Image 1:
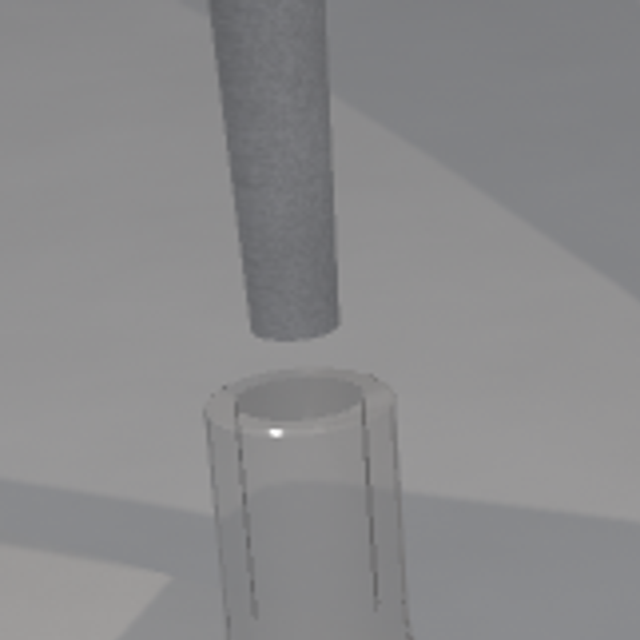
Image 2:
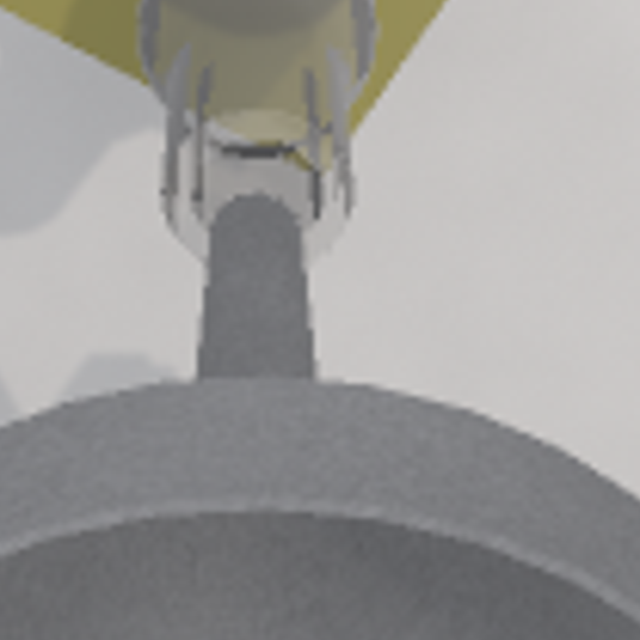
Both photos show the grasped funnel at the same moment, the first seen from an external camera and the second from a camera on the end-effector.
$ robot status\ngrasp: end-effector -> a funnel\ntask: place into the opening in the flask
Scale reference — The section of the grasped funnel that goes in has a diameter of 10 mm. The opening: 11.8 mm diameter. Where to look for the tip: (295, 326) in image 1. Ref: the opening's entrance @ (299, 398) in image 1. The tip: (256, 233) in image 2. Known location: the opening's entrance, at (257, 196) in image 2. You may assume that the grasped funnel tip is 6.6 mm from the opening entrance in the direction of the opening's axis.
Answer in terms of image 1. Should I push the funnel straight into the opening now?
Yes. It's lined up and straight, so slide it straight in.
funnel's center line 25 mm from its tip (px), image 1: (270, 38)
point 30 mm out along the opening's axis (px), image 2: (258, 391)
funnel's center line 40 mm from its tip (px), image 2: (256, 532)
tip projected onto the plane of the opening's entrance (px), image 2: (256, 195)
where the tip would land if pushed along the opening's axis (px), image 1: (300, 397)

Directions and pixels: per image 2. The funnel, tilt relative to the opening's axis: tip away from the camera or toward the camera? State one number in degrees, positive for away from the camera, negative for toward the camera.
0
